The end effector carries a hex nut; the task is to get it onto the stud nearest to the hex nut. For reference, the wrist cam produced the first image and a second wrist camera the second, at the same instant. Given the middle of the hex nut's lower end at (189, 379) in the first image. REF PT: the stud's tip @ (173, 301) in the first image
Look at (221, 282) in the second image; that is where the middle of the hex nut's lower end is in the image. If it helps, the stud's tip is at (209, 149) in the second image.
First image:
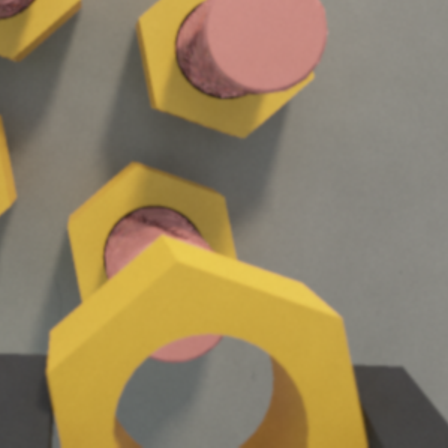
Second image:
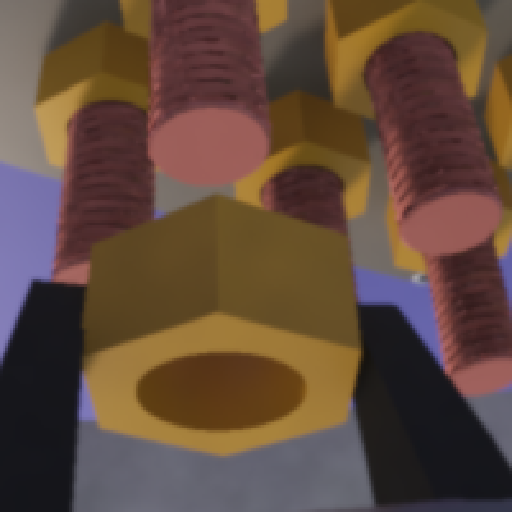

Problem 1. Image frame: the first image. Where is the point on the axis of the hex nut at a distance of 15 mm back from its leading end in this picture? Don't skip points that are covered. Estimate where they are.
(207, 424)

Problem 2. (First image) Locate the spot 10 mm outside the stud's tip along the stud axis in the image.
(179, 316)

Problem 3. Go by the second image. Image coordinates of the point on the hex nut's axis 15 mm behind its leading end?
(221, 380)

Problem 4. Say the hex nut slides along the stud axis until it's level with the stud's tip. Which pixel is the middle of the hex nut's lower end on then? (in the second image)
(215, 132)

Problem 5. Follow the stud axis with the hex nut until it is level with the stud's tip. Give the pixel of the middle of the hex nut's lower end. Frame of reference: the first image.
(170, 326)

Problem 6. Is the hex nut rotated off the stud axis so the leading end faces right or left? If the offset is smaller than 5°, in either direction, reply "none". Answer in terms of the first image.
none

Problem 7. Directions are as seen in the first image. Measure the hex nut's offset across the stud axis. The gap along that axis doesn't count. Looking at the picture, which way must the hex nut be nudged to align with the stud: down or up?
Up

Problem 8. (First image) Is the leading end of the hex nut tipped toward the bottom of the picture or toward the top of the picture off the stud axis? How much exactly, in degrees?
up, 1.4°
